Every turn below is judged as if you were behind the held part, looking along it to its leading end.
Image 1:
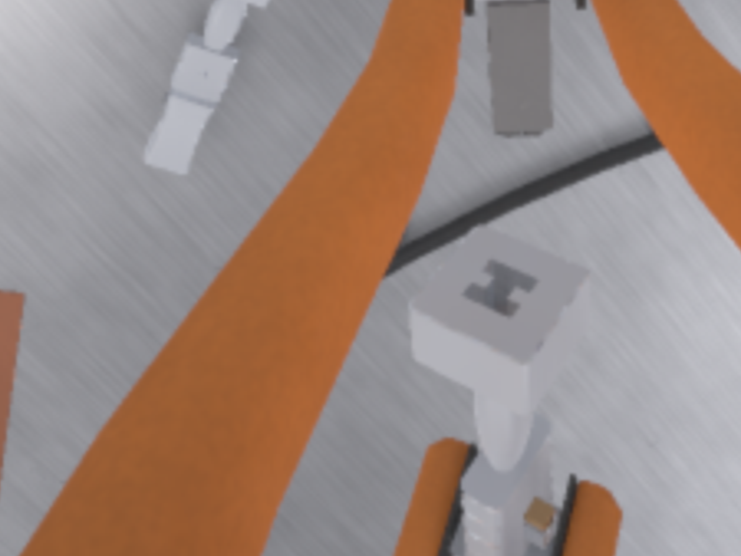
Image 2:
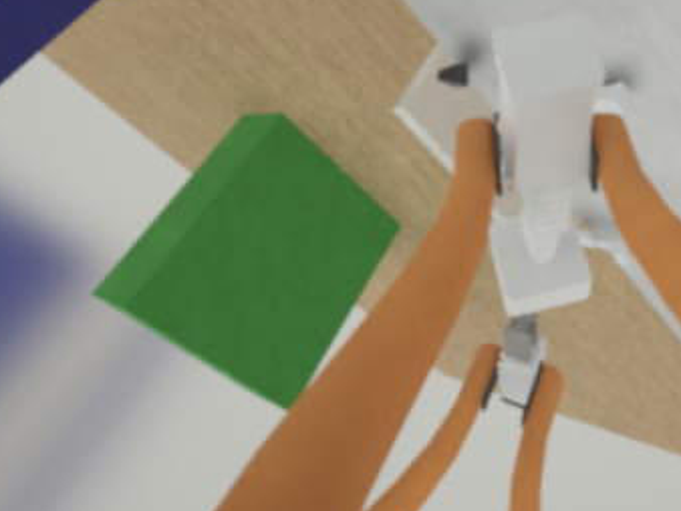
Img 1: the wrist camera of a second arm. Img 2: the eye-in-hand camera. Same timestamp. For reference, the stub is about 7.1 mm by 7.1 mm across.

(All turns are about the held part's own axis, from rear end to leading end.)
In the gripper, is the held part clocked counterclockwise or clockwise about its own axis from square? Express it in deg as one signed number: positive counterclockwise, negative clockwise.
+12
